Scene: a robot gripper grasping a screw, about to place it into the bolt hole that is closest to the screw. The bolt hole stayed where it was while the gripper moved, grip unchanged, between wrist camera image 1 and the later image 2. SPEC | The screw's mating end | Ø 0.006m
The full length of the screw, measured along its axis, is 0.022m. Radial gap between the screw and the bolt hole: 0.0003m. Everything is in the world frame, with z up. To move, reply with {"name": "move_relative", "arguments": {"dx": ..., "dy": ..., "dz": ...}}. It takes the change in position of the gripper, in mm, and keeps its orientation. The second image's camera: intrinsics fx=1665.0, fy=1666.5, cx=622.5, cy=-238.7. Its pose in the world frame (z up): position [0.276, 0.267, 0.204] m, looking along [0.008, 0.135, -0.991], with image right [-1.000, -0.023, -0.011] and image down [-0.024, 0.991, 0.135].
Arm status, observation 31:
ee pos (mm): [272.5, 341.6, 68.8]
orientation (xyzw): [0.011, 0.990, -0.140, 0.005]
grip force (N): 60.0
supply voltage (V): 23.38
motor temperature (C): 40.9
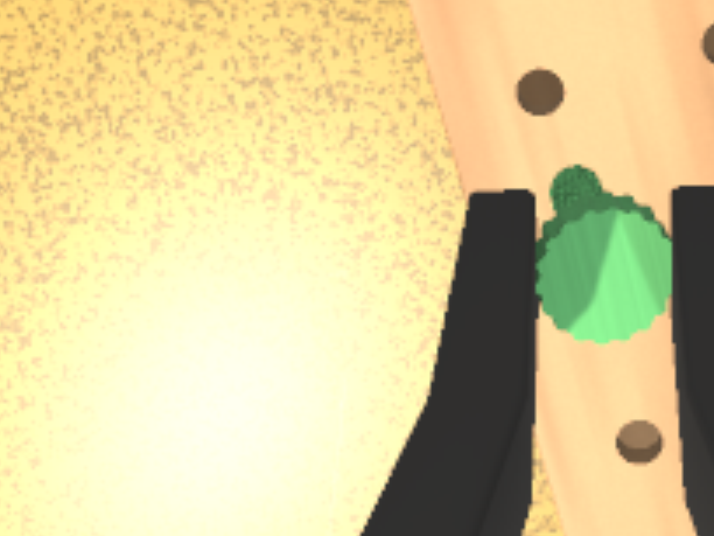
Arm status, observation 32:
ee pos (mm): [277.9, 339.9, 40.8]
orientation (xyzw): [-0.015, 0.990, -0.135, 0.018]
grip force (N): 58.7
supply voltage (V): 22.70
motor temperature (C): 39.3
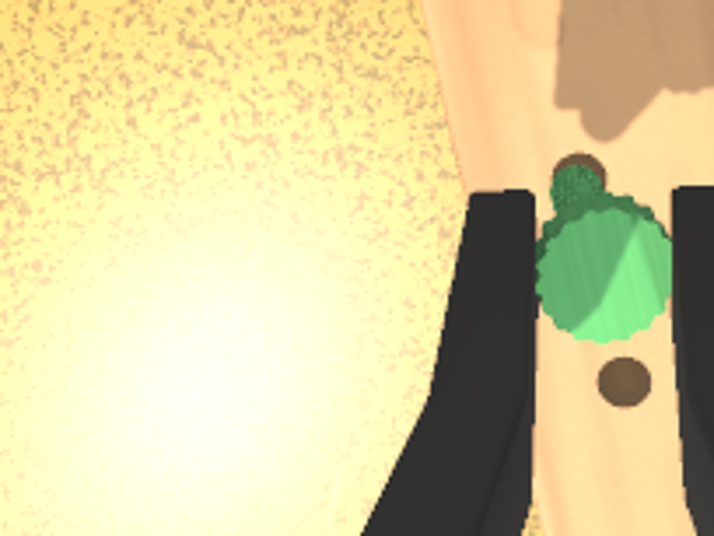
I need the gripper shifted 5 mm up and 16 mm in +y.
{"name": "move_relative", "arguments": {"dx": 0.0, "dy": 16.0, "dz": 5.0}}

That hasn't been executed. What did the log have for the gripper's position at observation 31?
[272.5, 341.6, 68.8]
